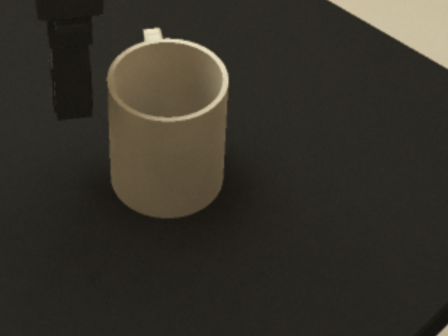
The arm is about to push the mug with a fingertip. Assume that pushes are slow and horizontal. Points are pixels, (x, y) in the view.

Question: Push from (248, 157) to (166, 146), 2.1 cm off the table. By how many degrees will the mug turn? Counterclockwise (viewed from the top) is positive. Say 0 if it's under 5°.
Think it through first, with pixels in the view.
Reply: In the view, it goes mostly left.
The center of mass is at (165, 129). Projected to the push's height, it's at (165, 148).
The push's line passes through the center of mass.
Pushing left, through the center of mass, slides it with almost no turn.
Answer: 0
